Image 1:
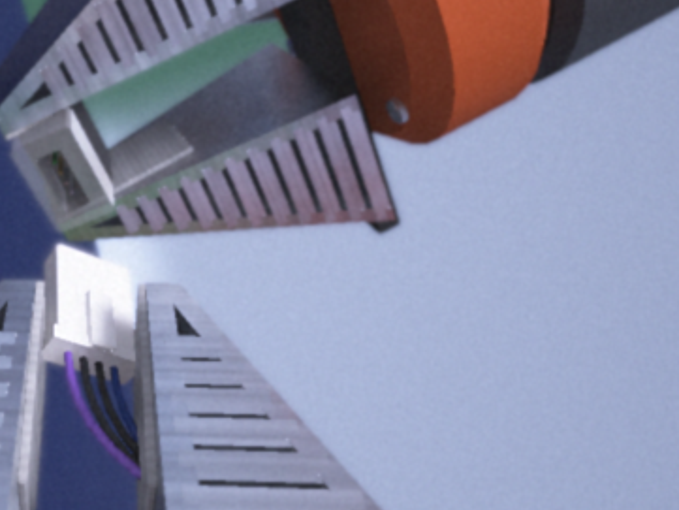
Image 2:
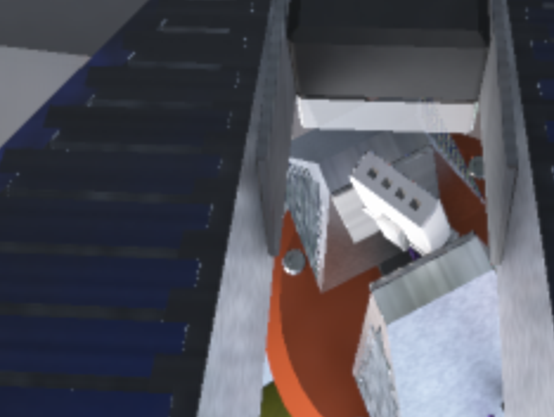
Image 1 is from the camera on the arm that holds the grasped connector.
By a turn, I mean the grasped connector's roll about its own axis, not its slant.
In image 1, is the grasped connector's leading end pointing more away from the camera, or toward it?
Away

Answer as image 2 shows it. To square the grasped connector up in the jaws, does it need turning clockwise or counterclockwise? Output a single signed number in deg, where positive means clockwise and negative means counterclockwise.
28.4
